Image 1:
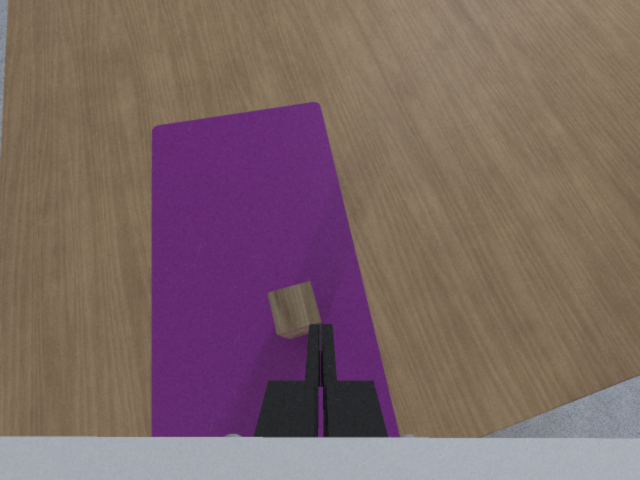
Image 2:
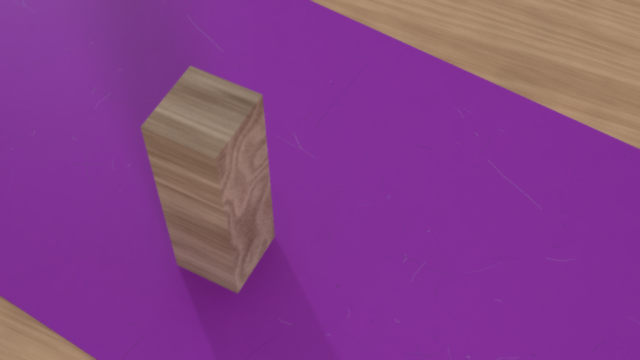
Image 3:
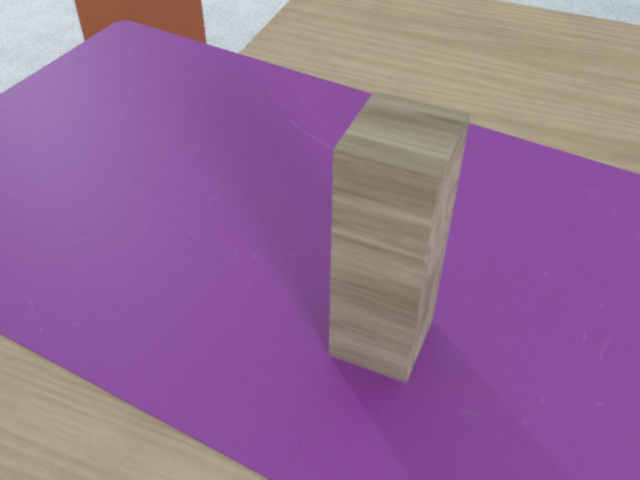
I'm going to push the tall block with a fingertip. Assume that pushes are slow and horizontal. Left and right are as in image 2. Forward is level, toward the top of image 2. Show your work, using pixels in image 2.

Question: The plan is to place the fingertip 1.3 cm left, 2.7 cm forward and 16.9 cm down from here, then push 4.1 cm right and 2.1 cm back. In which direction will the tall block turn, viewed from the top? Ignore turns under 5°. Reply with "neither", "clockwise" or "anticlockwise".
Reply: Center of mass: (215, 188)
Path: (128, 177) to (214, 216)
Looking along the push, its line passes 0.6 cm left of the center of mass.
Pushing on the left turns it clockwise.
Answer: clockwise
